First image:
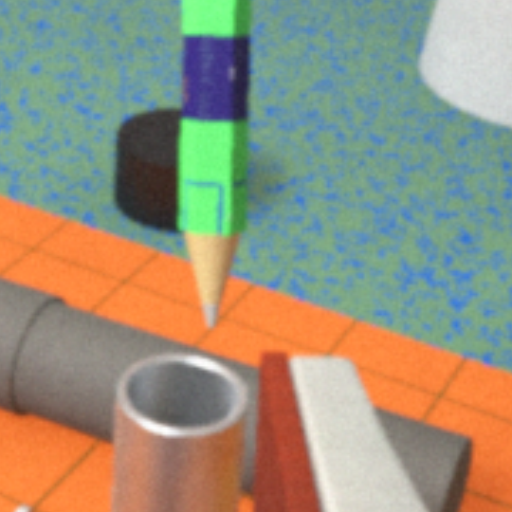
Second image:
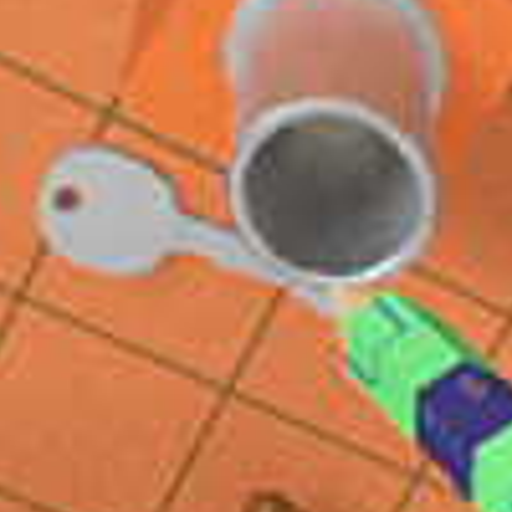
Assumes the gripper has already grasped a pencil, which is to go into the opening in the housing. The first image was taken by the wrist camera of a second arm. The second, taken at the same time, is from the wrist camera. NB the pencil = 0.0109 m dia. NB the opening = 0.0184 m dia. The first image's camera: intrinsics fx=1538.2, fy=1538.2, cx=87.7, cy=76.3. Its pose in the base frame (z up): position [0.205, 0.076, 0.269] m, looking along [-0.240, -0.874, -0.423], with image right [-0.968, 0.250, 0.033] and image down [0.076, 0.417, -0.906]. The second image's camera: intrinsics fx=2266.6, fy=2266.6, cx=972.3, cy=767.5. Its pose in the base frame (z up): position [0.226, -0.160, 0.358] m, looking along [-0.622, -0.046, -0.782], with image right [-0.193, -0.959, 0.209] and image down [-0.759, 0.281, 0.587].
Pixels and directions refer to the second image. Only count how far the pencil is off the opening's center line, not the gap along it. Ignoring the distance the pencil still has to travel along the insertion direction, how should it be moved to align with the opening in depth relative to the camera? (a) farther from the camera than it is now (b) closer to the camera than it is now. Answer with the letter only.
b
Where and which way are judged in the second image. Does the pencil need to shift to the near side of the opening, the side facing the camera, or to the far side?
near
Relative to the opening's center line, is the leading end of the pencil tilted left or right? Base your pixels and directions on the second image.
left
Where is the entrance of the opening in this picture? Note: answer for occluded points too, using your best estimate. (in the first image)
(182, 391)
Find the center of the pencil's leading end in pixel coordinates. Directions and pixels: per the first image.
(211, 326)
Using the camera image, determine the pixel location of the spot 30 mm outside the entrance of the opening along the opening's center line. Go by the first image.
(194, 236)
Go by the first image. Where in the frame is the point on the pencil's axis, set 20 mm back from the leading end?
(213, 204)
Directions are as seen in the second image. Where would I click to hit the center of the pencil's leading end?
(331, 284)
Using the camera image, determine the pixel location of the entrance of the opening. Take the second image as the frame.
(332, 199)
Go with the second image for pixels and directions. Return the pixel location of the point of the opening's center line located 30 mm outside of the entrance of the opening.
(328, 318)
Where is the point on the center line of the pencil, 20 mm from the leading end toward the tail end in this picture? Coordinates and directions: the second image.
(405, 356)
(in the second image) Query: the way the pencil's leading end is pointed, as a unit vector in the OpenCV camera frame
[-0.55, -0.50, 0.66]
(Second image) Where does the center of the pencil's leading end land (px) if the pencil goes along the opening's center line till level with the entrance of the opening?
(333, 233)
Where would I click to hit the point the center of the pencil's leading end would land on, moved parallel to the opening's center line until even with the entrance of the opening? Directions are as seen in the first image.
(205, 393)
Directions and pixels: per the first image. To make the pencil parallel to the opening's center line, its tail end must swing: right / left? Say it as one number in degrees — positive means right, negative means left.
3
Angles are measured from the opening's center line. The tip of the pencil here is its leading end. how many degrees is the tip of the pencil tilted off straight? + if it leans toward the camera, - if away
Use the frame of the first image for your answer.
+21°
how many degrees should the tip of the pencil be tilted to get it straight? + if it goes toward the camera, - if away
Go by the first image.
-21°
